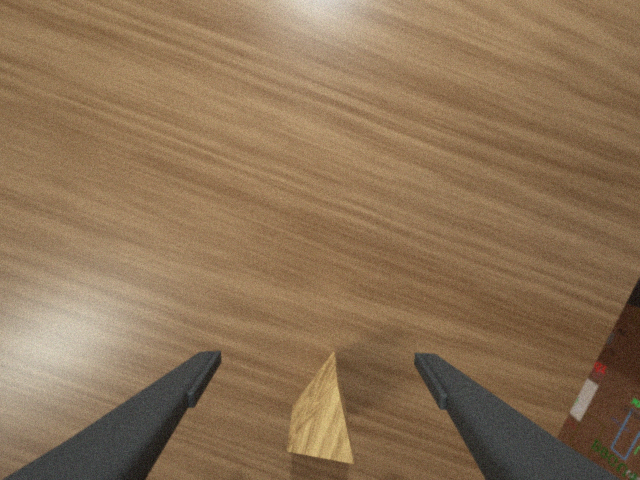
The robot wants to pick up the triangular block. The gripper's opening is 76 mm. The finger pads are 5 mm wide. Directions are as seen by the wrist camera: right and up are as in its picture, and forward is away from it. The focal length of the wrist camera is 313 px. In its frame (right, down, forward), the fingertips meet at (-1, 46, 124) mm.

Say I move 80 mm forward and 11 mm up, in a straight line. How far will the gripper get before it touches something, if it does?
About 76 mm

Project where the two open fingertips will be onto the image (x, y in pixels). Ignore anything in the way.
(260, 294) and (376, 295)
